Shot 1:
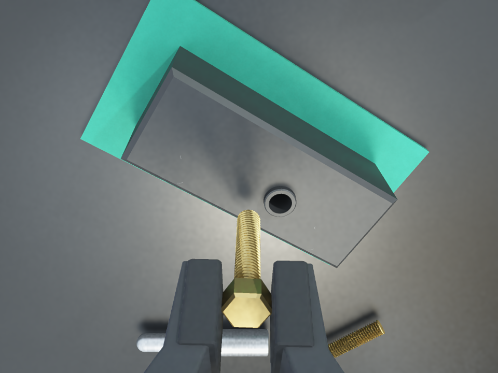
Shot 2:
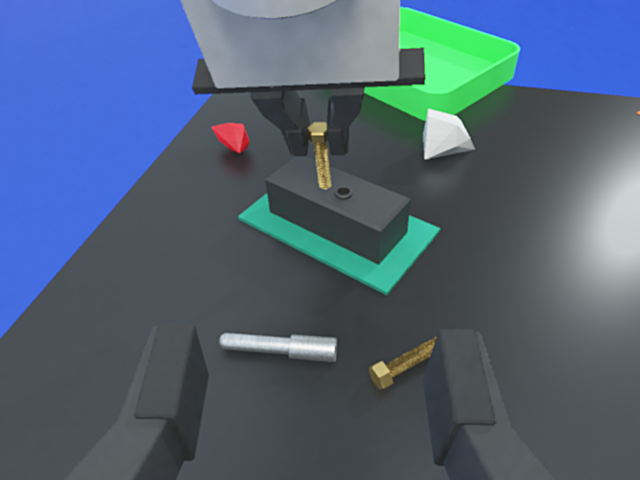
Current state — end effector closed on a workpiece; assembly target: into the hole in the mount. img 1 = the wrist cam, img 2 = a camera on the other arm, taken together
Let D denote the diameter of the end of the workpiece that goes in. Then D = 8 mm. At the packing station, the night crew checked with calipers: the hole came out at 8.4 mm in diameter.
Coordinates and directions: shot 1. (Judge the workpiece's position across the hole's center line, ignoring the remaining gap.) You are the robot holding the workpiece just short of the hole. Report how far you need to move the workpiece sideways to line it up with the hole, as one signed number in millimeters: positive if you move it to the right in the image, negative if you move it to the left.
+11.8 mm
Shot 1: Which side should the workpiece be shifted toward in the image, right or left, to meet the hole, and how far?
Right, 11.8 mm
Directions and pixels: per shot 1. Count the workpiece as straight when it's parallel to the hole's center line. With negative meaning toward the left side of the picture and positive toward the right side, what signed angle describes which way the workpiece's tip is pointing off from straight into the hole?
+3°
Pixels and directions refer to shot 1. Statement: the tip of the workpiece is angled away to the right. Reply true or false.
true
